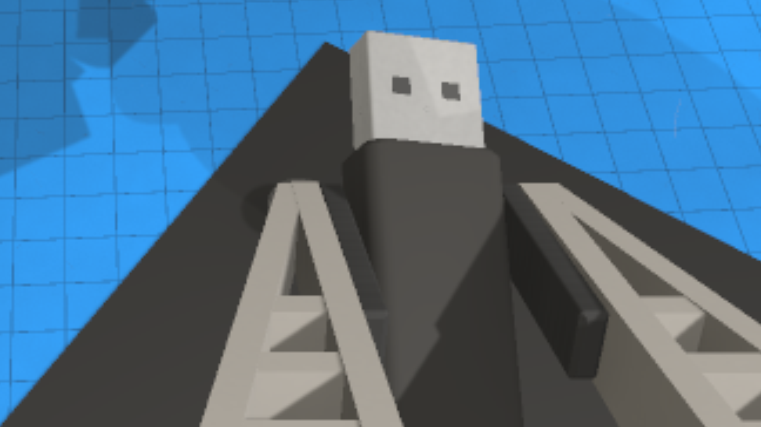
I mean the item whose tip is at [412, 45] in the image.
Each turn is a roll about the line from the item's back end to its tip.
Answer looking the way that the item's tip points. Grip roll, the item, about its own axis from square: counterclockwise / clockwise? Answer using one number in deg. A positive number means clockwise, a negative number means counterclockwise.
14
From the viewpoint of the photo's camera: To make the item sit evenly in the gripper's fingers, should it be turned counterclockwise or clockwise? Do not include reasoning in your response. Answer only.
Counterclockwise
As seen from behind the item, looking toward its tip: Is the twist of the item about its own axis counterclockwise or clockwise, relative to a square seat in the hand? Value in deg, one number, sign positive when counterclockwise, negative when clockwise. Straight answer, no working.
-14
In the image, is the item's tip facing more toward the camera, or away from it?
Away
